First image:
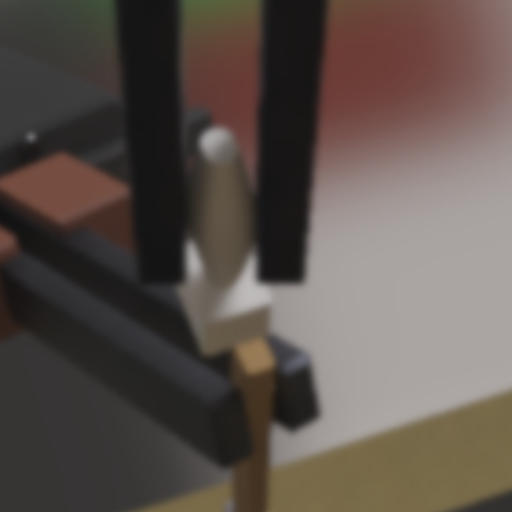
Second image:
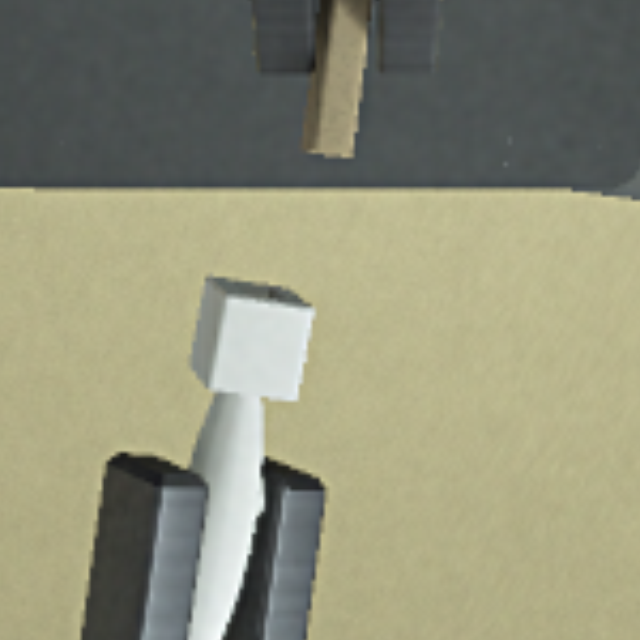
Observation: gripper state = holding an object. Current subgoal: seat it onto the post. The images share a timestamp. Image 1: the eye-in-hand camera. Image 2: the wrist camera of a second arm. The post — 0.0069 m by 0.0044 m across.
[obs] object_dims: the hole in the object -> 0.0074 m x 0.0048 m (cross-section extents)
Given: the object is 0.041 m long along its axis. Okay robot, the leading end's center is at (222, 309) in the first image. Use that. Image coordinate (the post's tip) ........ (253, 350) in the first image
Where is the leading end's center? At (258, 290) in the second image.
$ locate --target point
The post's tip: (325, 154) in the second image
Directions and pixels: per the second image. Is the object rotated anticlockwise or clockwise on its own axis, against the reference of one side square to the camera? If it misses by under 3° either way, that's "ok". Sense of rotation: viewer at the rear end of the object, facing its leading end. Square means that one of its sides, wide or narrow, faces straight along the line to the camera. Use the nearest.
Clockwise
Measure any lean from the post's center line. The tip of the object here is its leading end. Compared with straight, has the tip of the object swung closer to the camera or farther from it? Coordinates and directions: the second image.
closer
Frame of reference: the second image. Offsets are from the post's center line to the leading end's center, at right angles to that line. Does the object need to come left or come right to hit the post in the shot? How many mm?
Right, 5 mm
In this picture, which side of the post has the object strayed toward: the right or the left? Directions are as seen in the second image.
It has strayed toward the left.
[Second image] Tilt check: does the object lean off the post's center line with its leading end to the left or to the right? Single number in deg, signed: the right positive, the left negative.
3
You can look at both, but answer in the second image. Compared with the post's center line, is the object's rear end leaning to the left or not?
Yes
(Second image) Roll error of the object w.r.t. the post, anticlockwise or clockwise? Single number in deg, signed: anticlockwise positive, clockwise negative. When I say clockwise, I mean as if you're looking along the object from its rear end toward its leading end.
-1
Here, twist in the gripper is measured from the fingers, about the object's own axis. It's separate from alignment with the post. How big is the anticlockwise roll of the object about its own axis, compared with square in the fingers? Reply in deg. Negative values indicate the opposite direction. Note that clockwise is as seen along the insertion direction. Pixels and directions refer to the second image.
20
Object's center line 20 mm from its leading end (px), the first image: (221, 236)
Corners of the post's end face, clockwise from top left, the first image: (230, 336), (258, 327), (276, 365), (248, 374)
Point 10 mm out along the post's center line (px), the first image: (254, 314)
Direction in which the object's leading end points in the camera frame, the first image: [0.00, 0.44, 0.90]
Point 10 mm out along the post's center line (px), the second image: (312, 247)
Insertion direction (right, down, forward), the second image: [0.13, -0.99, 0.03]
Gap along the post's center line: 15 mm
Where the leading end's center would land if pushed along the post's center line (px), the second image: (278, 147)
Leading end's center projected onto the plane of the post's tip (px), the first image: (223, 365)
